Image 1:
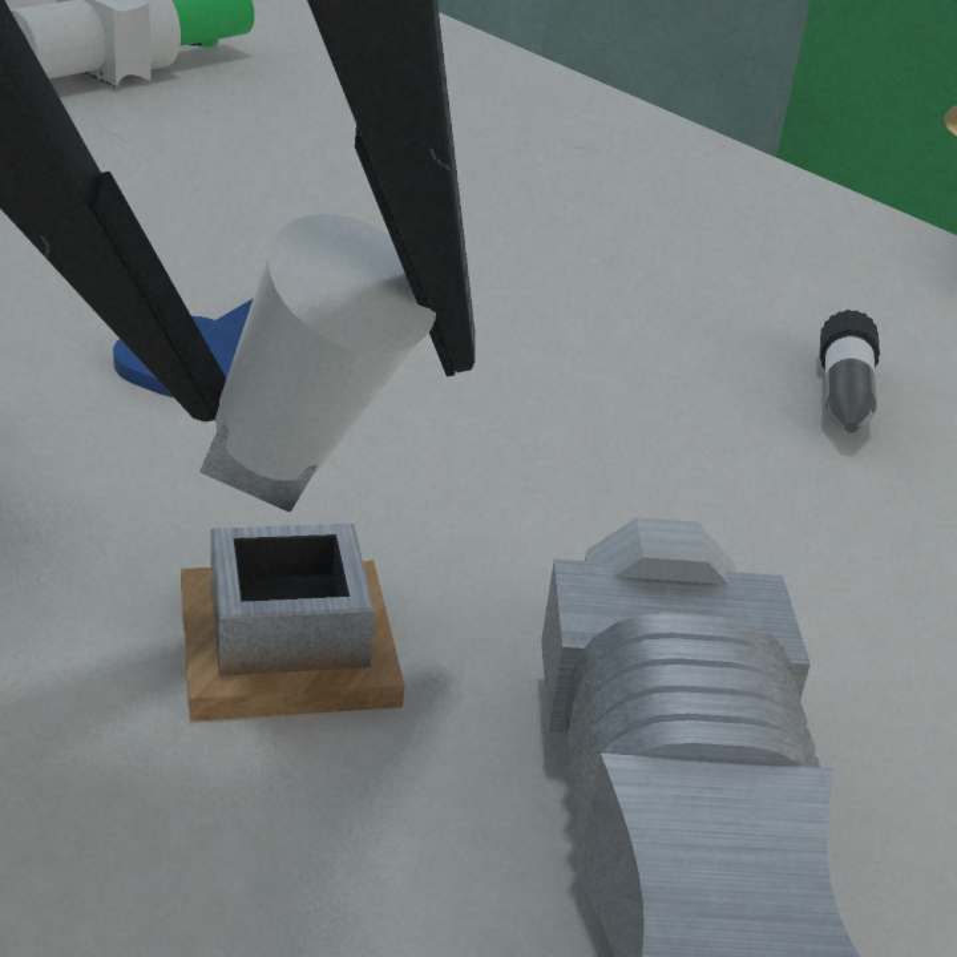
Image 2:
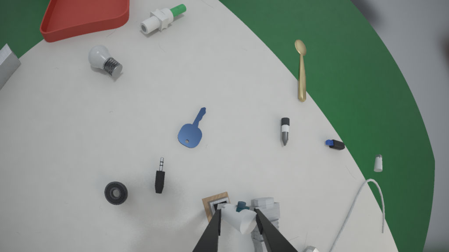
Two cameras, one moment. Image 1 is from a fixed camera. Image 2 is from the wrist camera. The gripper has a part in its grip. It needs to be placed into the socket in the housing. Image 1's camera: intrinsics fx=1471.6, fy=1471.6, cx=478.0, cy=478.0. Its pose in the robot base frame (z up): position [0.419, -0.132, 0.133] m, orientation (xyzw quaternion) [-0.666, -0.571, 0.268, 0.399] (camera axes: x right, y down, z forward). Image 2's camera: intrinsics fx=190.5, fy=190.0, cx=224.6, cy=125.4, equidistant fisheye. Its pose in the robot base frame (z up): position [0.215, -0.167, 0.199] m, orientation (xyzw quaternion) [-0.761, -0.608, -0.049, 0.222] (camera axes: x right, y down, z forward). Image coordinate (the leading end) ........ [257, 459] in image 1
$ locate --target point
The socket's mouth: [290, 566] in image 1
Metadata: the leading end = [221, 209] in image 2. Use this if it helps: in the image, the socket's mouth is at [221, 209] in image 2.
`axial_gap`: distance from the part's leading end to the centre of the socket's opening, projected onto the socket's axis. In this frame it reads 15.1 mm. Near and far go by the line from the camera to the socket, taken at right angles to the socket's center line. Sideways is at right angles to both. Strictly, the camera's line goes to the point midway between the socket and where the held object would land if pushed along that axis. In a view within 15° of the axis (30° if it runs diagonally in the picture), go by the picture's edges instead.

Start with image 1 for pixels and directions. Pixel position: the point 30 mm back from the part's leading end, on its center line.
[339, 308]
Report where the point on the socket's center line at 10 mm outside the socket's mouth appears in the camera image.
[292, 505]
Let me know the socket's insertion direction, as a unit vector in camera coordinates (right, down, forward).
[-0.10, 0.84, 0.54]
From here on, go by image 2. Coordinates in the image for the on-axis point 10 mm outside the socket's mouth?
[225, 210]
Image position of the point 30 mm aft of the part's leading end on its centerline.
[245, 221]
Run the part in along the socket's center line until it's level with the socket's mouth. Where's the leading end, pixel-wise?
[216, 207]
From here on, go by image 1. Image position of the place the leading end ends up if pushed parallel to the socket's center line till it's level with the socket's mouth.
[255, 553]
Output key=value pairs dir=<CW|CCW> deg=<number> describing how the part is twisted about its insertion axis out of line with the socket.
dir=CW deg=18.2
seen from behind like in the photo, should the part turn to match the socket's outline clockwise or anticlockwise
anticlockwise
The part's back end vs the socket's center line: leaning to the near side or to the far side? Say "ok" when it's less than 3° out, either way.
Near side
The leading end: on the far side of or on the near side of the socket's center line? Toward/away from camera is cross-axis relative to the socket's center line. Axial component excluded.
Far side
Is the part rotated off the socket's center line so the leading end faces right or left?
Left
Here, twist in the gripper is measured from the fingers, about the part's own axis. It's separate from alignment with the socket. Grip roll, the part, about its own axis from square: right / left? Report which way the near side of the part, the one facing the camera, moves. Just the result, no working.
Left
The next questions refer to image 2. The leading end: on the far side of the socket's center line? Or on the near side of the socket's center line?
Near side
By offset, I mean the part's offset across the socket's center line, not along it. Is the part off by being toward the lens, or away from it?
Toward the lens, 5.5 mm.
